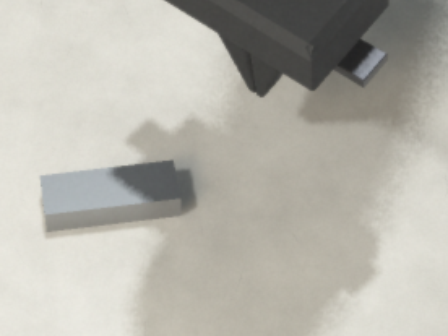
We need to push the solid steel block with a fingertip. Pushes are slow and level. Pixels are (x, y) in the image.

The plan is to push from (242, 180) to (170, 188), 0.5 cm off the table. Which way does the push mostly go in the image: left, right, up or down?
left

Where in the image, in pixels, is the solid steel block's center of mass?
(110, 195)

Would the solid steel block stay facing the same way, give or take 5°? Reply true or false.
true
